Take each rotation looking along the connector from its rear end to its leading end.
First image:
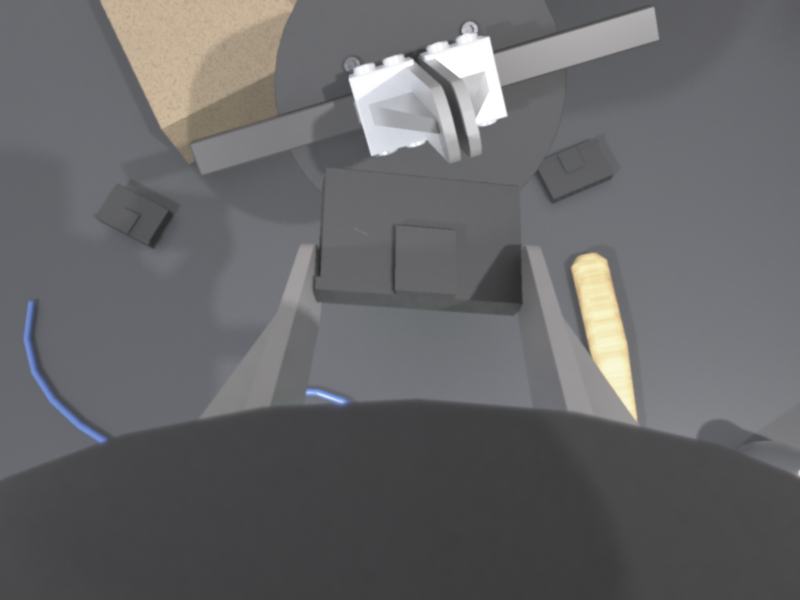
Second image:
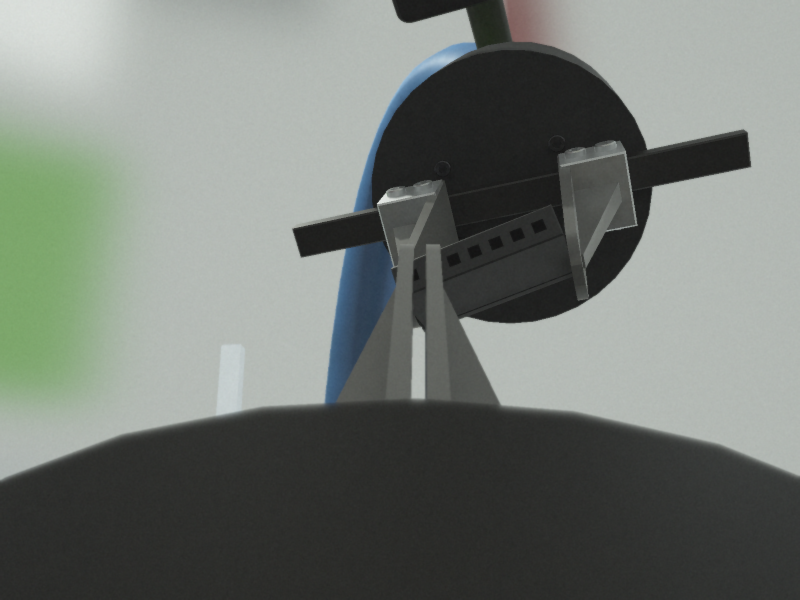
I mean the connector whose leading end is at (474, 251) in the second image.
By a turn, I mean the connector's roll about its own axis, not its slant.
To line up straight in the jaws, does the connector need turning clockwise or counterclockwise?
Counterclockwise
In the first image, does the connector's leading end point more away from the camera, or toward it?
Away
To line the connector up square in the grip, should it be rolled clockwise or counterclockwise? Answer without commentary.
Counterclockwise
